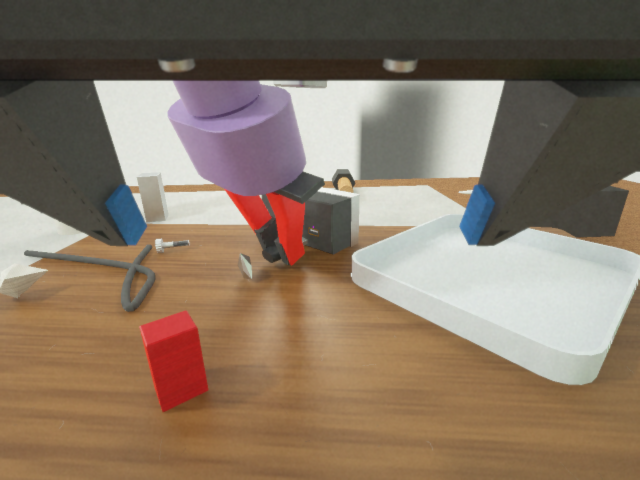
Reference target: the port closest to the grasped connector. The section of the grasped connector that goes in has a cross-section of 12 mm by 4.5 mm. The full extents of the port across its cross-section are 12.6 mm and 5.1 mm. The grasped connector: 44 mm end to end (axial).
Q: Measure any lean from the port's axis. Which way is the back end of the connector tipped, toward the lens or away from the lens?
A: Away from the lens

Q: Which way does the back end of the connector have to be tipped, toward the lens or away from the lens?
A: Toward the lens

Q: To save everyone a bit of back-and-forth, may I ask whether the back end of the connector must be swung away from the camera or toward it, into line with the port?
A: Toward

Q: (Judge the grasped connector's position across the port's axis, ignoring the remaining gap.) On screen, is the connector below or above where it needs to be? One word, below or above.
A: below

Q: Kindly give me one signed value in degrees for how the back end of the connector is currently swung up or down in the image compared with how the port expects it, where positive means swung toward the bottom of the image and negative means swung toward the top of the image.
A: +2.2°
